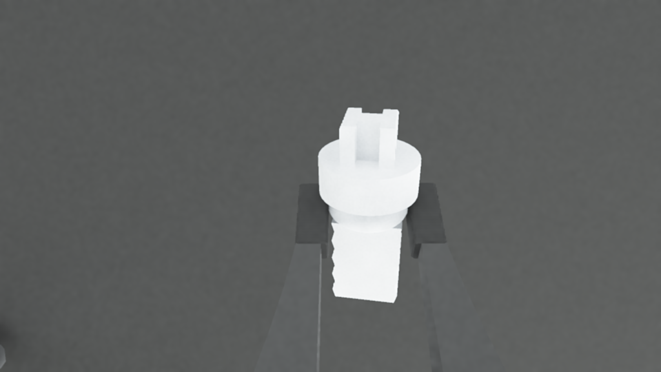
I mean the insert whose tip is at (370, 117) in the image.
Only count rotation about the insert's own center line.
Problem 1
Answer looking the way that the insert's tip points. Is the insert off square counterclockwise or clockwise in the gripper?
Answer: Counterclockwise
